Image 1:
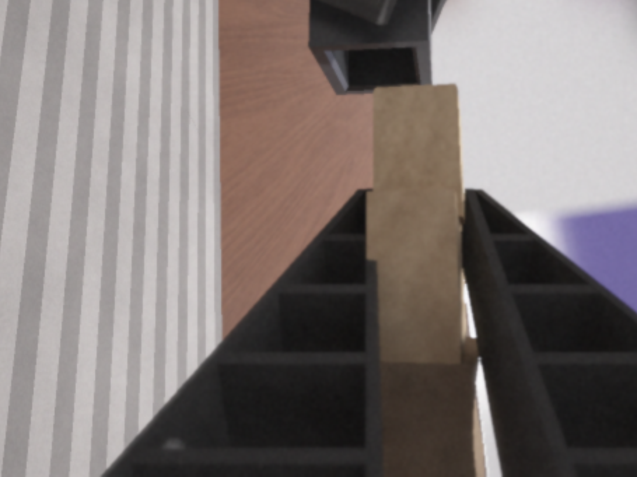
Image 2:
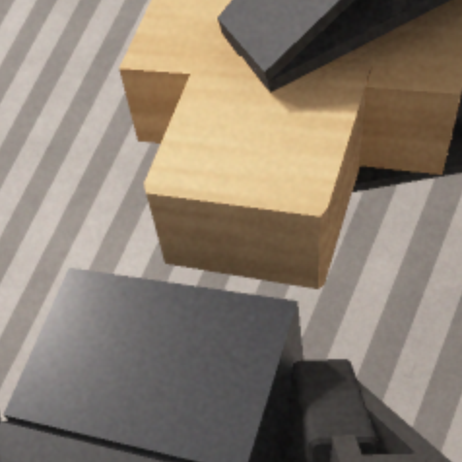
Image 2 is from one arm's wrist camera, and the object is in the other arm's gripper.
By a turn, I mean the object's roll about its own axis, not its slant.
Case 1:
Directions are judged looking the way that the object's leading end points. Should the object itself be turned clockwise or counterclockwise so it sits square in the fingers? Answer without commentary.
Clockwise
